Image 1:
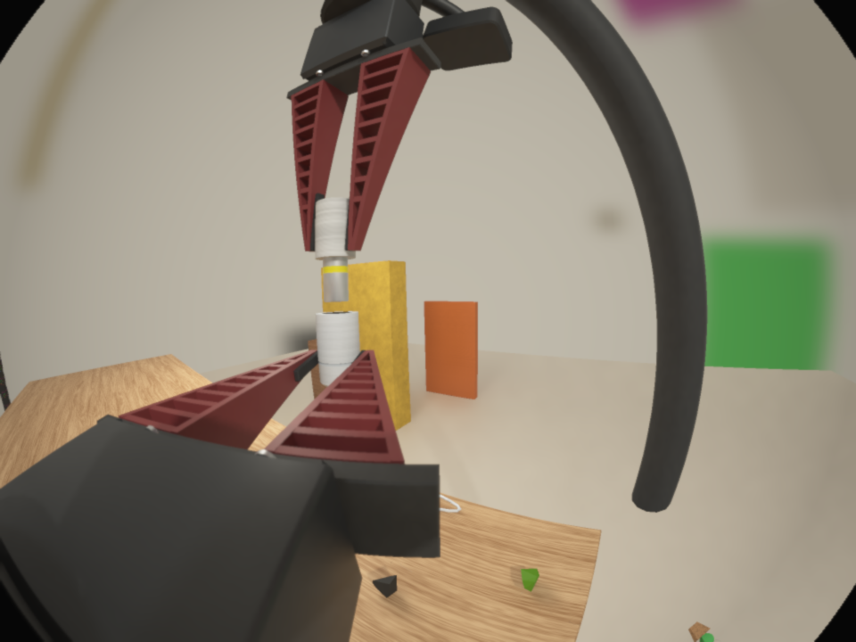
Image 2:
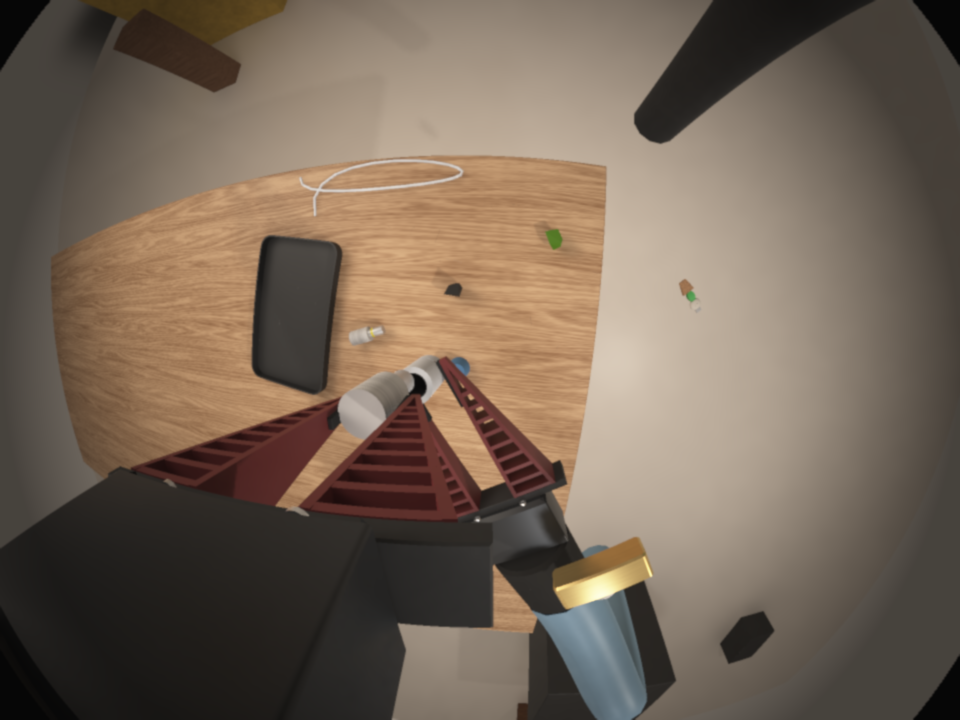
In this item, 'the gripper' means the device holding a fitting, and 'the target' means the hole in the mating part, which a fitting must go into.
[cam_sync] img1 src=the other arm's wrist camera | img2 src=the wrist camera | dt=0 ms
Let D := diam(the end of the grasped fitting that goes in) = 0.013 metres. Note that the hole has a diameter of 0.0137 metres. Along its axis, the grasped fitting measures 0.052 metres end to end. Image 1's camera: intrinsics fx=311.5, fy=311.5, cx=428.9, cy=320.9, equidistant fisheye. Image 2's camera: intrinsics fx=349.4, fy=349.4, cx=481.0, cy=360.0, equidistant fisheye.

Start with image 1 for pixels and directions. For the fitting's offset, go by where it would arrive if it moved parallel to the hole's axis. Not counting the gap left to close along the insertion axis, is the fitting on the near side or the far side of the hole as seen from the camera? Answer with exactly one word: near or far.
far
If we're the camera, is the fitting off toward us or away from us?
away from us
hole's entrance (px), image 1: (336, 312)
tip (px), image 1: (336, 301)
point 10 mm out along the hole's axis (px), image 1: (336, 292)
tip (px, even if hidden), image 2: (402, 381)
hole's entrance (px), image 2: (413, 386)
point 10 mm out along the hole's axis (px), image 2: (408, 391)
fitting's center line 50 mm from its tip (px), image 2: (362, 413)
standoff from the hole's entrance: 5 mm
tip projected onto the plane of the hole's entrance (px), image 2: (406, 378)
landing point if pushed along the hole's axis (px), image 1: (336, 312)
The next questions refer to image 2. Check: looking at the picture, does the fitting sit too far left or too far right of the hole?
Too far left
